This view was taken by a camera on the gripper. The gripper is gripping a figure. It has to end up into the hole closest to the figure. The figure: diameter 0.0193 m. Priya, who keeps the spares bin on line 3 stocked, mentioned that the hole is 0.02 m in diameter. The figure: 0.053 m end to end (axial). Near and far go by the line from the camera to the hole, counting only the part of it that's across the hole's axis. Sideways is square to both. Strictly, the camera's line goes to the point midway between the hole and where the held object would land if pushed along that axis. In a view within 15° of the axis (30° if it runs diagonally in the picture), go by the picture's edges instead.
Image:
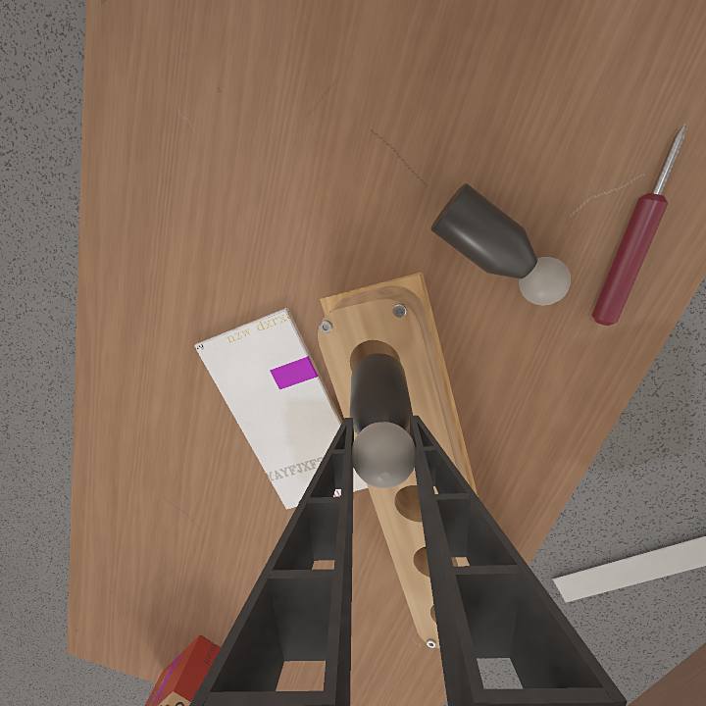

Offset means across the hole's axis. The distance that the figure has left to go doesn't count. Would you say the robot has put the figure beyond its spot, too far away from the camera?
No
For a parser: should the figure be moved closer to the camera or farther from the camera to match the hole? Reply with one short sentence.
It should be moved farther from the camera.
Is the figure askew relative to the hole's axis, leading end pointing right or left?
left
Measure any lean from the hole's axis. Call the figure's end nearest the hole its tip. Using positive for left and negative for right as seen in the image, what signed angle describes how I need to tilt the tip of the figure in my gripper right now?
-12°
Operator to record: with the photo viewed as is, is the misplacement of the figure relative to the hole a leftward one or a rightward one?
Rightward
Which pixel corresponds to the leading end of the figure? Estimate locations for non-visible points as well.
(378, 377)
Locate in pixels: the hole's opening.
(375, 364)
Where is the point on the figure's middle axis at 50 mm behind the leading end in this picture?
(384, 468)
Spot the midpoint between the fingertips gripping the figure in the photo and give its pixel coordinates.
(381, 426)
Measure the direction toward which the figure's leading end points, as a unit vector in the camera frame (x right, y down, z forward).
[0.02, -0.42, 0.91]
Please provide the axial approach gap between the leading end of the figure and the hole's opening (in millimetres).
10.9 mm
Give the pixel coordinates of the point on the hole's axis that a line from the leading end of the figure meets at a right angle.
(369, 376)
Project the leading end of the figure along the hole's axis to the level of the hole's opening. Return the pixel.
(383, 364)
